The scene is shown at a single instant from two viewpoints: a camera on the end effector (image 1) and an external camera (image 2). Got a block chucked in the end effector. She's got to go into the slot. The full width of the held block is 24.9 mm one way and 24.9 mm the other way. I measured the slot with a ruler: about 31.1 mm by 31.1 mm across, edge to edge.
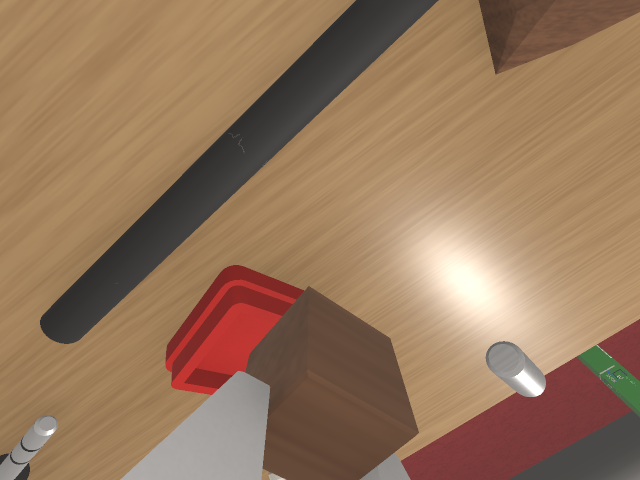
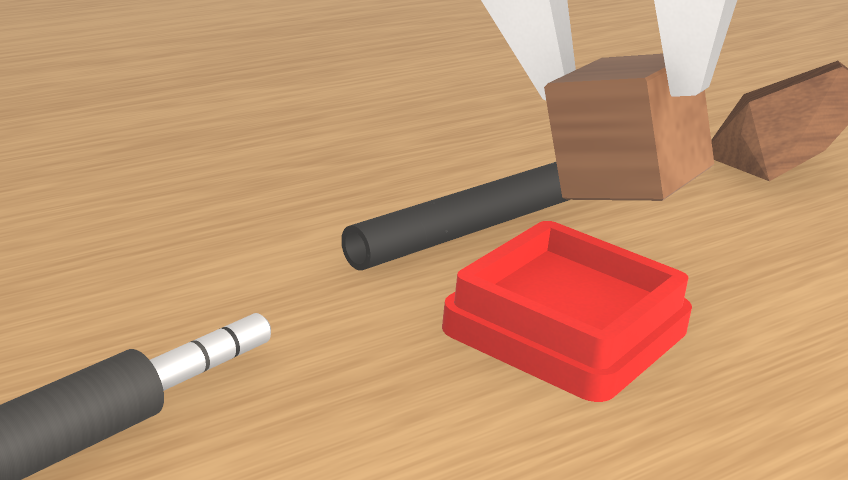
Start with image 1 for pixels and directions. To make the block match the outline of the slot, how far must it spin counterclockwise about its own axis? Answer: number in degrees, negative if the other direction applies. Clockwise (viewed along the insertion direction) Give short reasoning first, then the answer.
Across its leading end, its midline runs from (280, 321) to (355, 365)
Matched to the slot, that would run from (280, 321) to (355, 365)
So it's rolled about 0°
=> 0
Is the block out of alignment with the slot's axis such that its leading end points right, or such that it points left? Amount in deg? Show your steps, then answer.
Leading end at (319, 344)
20 mm back along its center line: (320, 414)
If it were straight, that would be at (346, 422)
The difference has a component of 24.0 px left
At about 4.98 px/mm, that's 24.0 / 4.98 = 4.8 mm
Its tail end leans asin(4.8 / 20) = 14° that way, so its leading end points right
=> 14° right
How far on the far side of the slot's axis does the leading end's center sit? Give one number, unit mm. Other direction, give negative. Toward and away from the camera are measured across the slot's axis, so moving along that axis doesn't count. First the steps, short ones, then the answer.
Image 1: leading end at (319, 344), slot at (257, 360)
Image 2: leading end at (639, 183), slot at (574, 275)
Let g be the gap along the axis, d the offset away from image 1's camera, and s the offset to the right in image 1
s ≈ 17.3 mm
In image 1 it looks -0.3 mm out along the axis: 0.81 g + 0.58 d - 0.06 s = -0.3
In image 2 it looks 22.5 mm out along the axis: 0.88 g - 0.45 d + 0.15 s = 22.5
Solving: g = 13.6 mm, d = -17.7 mm
=> -17.7
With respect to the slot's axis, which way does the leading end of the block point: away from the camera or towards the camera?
away
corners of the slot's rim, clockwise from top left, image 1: (240, 312), (325, 339), (270, 397), (183, 383)
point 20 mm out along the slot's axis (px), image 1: (268, 425)
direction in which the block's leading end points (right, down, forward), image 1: [0.00, -0.41, 0.91]
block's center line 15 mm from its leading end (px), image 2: (629, 118)
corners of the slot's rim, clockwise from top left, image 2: (473, 275), (550, 227), (672, 275), (601, 330)
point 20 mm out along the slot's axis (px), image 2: (587, 191)
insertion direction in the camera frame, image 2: [-0.08, 0.88, 0.46]
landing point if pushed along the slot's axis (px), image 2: (629, 237)
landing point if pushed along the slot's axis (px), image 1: (305, 305)
